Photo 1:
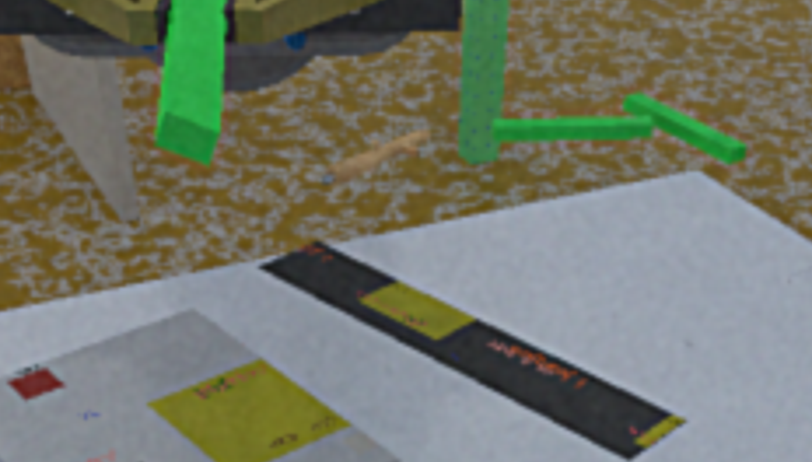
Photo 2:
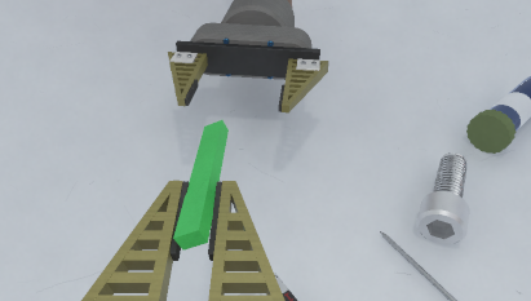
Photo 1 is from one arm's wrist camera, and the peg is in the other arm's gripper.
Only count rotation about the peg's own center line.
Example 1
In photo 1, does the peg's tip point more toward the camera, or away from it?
Toward

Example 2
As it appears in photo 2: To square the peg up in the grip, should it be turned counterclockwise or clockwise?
Clockwise
